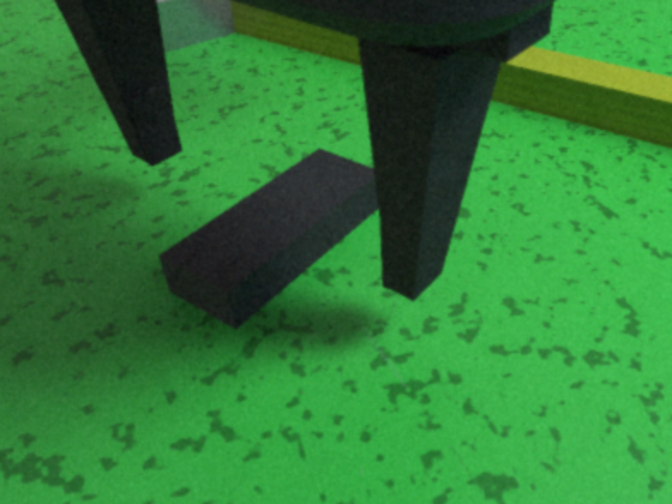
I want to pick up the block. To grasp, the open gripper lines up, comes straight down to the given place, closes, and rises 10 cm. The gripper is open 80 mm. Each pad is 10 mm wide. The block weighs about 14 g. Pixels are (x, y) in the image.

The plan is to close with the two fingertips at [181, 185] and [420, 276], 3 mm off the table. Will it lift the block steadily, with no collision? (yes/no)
yes
